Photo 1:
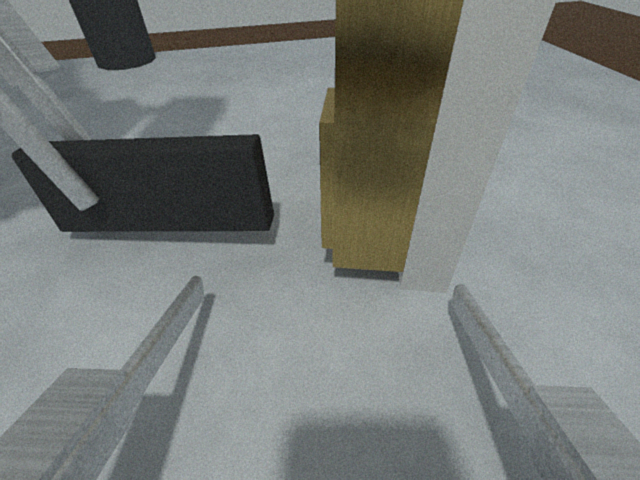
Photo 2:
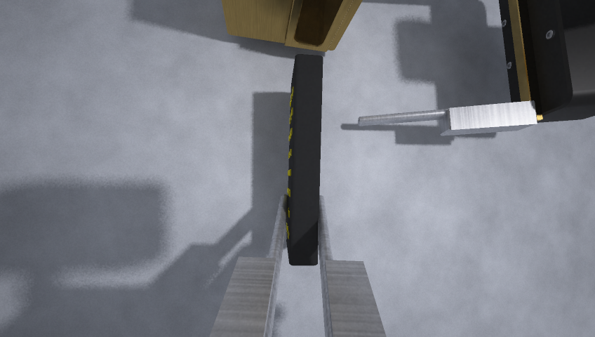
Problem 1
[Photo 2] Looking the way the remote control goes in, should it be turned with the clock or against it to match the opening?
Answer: With it

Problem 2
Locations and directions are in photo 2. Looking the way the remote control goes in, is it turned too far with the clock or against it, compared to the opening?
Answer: Against it

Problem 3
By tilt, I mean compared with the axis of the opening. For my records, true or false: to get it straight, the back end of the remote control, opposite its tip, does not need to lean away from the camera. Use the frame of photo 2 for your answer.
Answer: True

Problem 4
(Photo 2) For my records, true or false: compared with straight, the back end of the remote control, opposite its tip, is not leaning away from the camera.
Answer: False

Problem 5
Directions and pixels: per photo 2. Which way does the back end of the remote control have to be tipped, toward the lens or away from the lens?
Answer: Toward the lens

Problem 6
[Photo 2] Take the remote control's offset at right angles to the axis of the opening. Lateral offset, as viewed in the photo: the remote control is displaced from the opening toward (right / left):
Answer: Left

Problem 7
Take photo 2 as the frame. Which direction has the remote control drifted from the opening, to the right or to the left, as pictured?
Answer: It has drifted to the left.

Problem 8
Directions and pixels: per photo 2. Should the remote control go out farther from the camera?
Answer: No

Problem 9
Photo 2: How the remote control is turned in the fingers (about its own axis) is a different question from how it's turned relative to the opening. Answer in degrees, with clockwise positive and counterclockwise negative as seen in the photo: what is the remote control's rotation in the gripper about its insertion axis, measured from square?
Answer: +6°

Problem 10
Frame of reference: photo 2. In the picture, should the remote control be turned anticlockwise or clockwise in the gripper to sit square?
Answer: anticlockwise
